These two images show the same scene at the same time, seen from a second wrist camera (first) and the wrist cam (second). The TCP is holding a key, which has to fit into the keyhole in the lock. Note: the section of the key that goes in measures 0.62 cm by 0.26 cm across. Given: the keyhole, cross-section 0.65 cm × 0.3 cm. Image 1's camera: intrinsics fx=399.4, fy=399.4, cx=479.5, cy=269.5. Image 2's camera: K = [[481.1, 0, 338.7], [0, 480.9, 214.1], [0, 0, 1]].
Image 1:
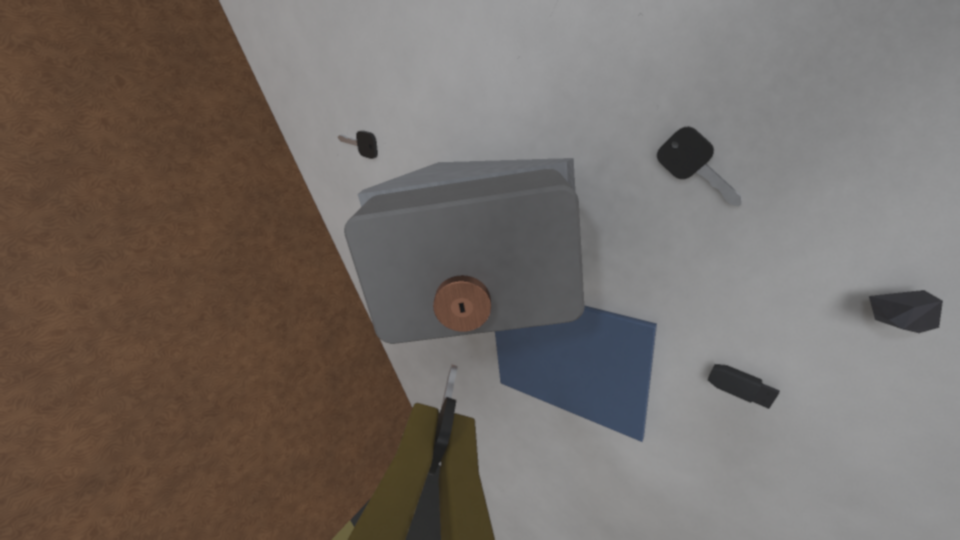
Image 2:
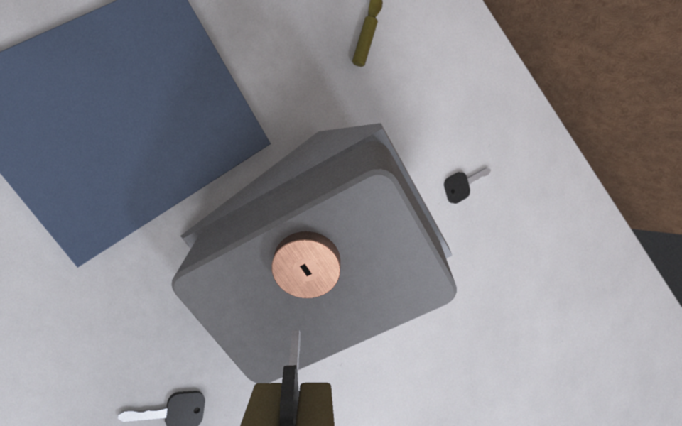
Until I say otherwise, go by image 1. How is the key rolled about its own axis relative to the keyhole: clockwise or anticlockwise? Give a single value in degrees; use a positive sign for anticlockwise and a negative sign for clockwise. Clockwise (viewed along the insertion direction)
-28
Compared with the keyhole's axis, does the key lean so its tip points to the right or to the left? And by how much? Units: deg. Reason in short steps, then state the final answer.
Tip at (453, 366)
30 mm back along its center line: (443, 418)
If it were straight, that would be at (447, 417)
The difference has a component of 4.5 px to the left
At about 2.65 px/mm, that's 4.5 / 2.65 = 1.7 mm
Its tail end leans asin(1.7 / 30) = 3° that way, so its tip points to the right
=> Right, 3 deg
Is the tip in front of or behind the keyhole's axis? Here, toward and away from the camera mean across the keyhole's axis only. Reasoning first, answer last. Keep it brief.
Image 1: tip at (453, 366), keyhole at (462, 307)
Image 2: tip at (296, 332), keyhole at (305, 270)
Let g be the gap along the axis, d the offset away from image 1's camera, and s the offset to the right in image 1
s ≈ -0.8 mm
In image 1 it looks 26.3 mm out along the axis: 0.51 g + 0.86 d = 26.3
In image 2 it looks 23.3 mm out along the axis: 0.53 g - 0.78 d + 0.33 s = 23.3
Solving: g = 47.8 mm, d = 2.3 mm
=> Behind
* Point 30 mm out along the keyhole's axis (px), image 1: (458, 339)
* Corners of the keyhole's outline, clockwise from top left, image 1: (458, 302), (463, 302), (465, 312), (460, 313)
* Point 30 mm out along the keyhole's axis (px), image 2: (300, 309)
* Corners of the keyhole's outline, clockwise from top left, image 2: (299, 266), (304, 263), (312, 273), (306, 276)
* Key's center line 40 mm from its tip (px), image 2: (290, 417)
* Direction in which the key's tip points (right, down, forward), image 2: [-0.04, -0.40, 0.92]
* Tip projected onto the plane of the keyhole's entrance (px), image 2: (306, 265)
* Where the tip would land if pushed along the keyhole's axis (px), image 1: (460, 311)
